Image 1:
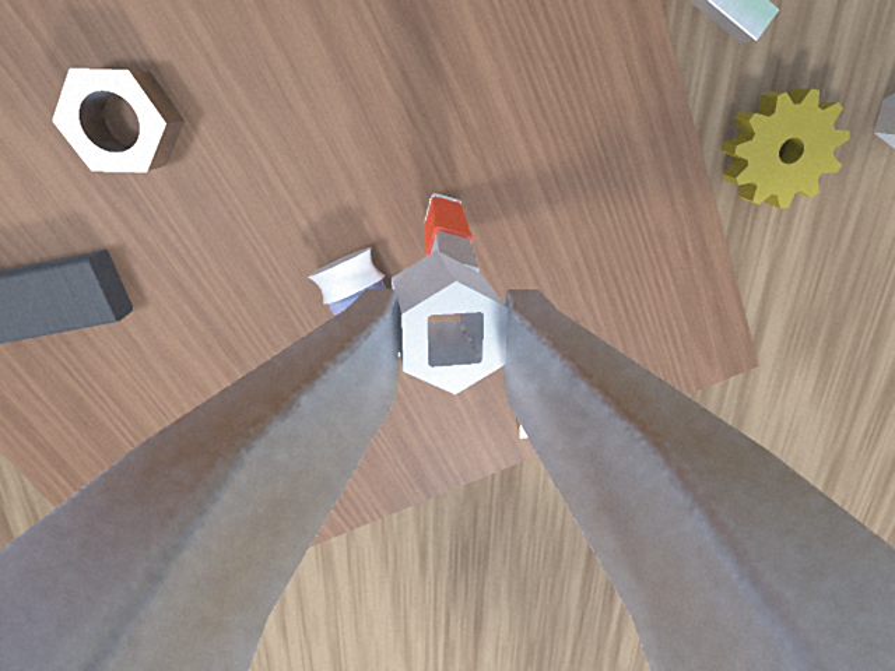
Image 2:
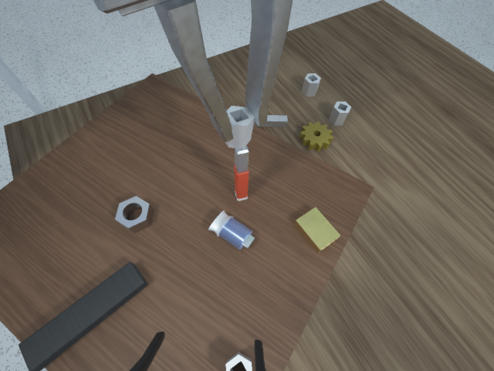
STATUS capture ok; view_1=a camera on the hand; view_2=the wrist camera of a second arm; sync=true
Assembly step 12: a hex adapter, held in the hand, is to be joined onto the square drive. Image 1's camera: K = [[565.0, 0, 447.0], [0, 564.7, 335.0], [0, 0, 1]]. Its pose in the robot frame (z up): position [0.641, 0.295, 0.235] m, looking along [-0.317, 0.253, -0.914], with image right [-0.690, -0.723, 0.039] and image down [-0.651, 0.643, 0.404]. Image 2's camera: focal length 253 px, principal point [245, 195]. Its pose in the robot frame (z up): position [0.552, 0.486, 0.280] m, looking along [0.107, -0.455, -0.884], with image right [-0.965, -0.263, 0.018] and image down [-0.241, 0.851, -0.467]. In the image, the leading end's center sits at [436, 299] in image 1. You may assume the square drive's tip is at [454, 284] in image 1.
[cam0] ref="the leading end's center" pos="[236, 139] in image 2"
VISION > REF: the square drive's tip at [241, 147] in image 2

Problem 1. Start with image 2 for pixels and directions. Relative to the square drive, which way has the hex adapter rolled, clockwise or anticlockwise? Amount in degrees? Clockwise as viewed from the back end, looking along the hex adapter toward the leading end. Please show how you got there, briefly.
Across its leading end, its midline runs from [225, 142] to [246, 135]
Matched to the square drive, that would run from [224, 140] to [248, 137]
So it's rolled about 16° anticlockwise
Answer: Anticlockwise, 16°

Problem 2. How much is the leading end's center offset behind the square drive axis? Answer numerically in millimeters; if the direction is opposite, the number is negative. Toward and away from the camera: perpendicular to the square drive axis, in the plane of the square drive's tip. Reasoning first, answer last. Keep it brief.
Image 2: leading end at [236, 139], square drive at [241, 147]
Image 1: leading end at [436, 299], square drive at [454, 284]
Let g be the gap along the axis, d the offset away from image 2's camera, and s the offset to the right in image 2
s ≈ -5.3 mm
In image 2 it looks 7.8 mm out along the axis: 0.62 g + 0.78 d + 0.01 s = 7.8
In image 1 it looks 3.4 mm out along the axis: 0.32 g - 0.74 d + 0.59 s = 3.4
Solving: g = 15.4 mm, d = -2.2 mm
Answer: -2.2

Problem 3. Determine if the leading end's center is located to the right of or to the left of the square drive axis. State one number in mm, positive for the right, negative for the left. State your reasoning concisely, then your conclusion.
Leading end at [236, 139], square drive at [241, 147]
Gap along the axis ≈ 15.4 mm
Pushed straight on, it lands at [236, 148]
Its miss has a component of 5.2 px to the left
Scale that way ≈ 0.97 px/mm
Offset = 5.2 / 0.97 = 5.4 mm
Answer: -5.4

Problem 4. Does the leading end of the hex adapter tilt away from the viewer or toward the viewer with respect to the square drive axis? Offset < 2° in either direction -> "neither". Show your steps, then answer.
Leading end at [236, 139]
20 mm back along its center line: [238, 123]
If it were straight, that would be at [235, 124]
The difference has a component of 1.4 px away from the viewer
At about 0.83 px/mm, that's 1.4 / 0.83 = 1.7 mm
Its back end leans asin(1.7 / 20) = 5° that way, so its leading end points toward the viewer
Answer: Toward

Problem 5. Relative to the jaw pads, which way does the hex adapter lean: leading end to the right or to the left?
Left
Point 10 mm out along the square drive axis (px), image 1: [456, 295]
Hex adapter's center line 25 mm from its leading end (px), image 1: [452, 334]
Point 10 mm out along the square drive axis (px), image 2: [241, 140]
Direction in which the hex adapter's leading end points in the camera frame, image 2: [-0.12, 0.54, 0.83]
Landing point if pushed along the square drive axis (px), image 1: [435, 282]
